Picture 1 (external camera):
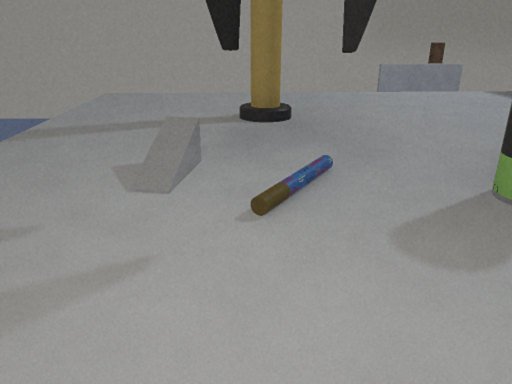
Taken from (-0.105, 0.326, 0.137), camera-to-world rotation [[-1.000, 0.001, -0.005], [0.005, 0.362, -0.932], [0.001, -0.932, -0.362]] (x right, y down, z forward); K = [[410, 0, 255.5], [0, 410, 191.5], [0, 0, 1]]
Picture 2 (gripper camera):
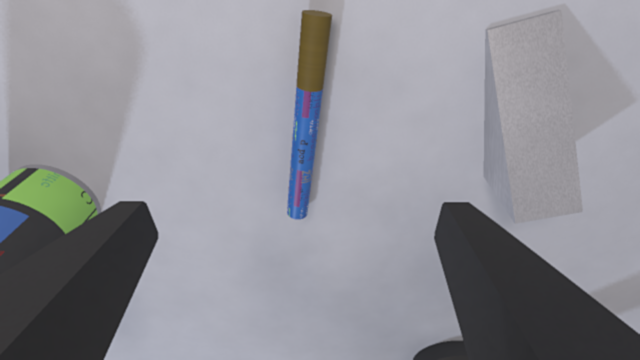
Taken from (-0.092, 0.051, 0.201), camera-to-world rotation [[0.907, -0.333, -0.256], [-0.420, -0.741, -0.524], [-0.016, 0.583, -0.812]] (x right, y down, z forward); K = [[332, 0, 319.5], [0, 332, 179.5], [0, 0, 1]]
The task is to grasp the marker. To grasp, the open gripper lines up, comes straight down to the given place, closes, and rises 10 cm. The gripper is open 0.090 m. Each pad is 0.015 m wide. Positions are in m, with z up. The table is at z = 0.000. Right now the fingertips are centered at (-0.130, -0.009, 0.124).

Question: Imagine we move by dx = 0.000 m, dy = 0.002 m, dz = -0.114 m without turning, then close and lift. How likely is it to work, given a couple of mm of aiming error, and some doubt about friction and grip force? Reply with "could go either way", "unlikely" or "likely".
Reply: could go either way

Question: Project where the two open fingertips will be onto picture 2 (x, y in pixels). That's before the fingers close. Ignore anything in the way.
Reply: (232, 85) and (384, 85)

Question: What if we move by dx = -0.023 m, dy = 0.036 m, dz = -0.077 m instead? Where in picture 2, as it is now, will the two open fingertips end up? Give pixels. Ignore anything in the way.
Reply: (130, 68) and (323, 67)

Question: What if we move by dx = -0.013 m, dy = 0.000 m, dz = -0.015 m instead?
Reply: (142, 201) and (390, 201)

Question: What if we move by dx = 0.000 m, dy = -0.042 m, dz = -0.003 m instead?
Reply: (229, 285) and (461, 287)

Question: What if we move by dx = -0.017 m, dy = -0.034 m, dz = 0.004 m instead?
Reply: (174, 301) and (417, 303)
